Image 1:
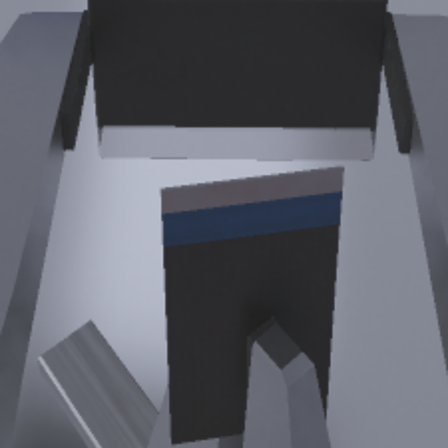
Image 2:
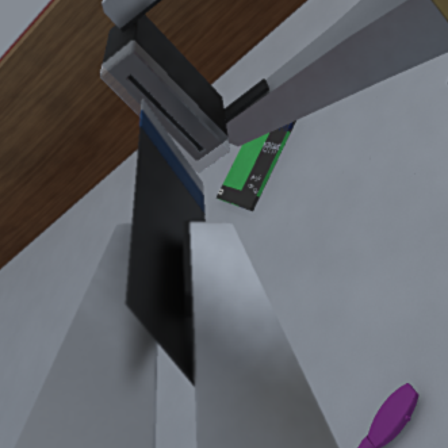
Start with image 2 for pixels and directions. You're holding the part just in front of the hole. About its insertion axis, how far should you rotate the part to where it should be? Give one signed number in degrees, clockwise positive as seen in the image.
-9°

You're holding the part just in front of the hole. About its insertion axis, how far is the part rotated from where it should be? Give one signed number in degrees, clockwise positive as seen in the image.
+9°

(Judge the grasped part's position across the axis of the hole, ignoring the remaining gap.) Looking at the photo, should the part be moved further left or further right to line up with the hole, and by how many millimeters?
Further left, 1.4 mm

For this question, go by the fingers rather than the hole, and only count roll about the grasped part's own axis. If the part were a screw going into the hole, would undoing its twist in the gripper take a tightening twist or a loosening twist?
It would take a tightening twist of 31 degrees.

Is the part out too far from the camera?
Yes
